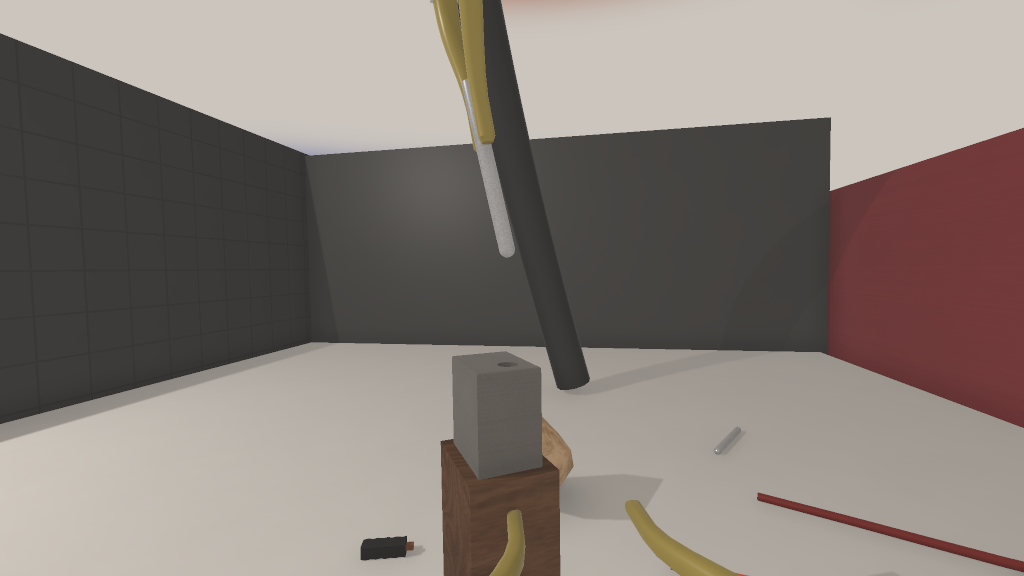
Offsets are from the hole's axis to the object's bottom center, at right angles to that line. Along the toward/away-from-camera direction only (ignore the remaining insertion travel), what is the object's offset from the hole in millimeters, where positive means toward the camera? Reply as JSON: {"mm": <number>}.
{"mm": -4.6}
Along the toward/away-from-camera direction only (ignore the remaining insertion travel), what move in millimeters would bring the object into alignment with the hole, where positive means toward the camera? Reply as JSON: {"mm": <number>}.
{"mm": 4.6}
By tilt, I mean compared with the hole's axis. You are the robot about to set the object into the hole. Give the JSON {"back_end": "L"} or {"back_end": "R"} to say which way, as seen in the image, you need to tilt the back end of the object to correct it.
{"back_end": "R"}
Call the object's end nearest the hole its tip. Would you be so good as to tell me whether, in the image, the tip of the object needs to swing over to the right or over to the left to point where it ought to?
It needs to swing 11.9° over to the left.
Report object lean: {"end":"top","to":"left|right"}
{"end":"top","to":"left"}
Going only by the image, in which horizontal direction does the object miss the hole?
Rightward
